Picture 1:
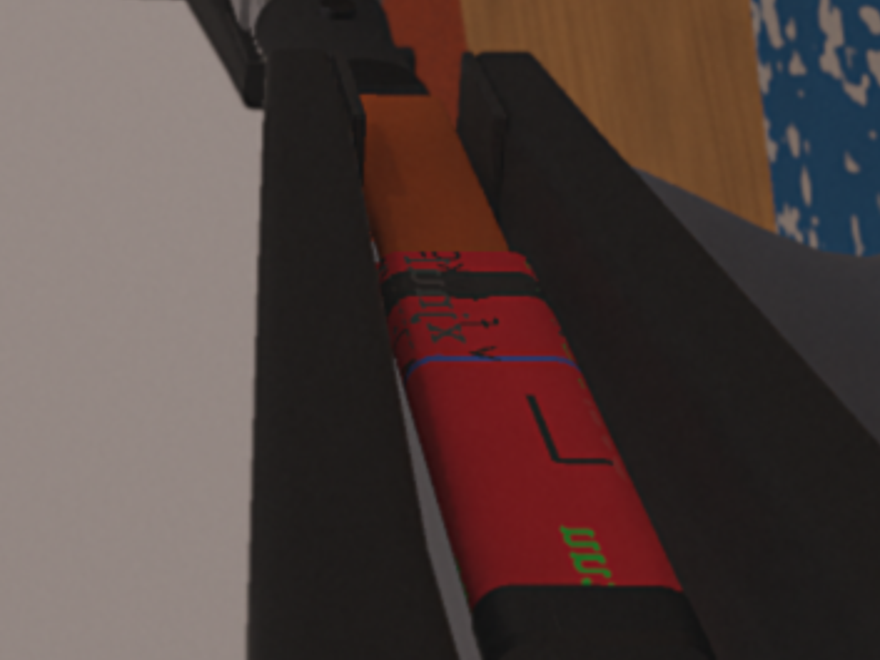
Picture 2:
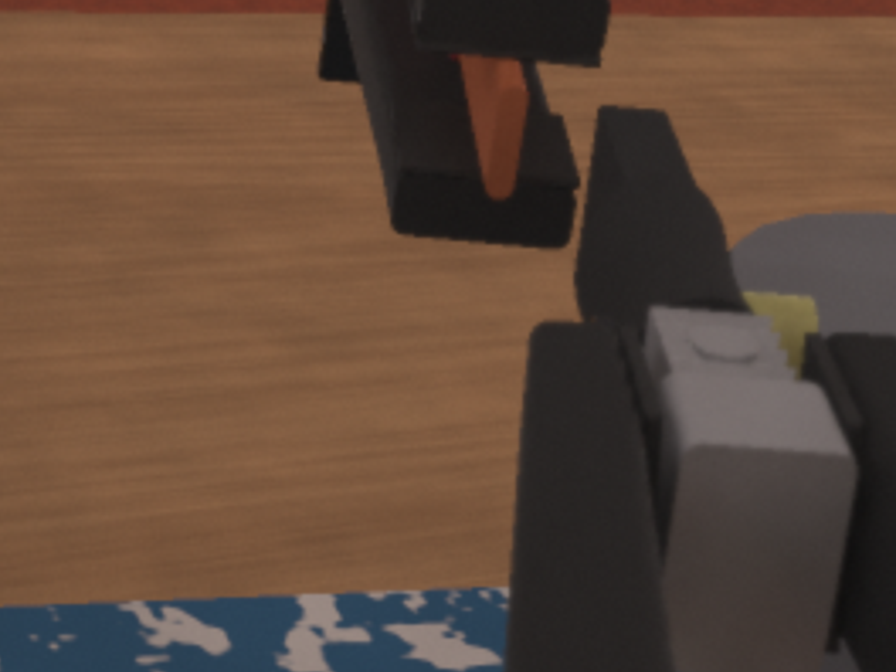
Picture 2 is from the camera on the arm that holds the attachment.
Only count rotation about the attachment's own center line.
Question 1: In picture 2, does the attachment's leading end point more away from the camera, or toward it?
Away
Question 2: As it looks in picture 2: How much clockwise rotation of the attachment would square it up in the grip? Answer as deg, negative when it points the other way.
-3
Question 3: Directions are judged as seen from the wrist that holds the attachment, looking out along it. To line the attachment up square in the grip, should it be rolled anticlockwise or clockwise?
Anticlockwise
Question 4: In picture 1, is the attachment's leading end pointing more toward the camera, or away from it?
Toward
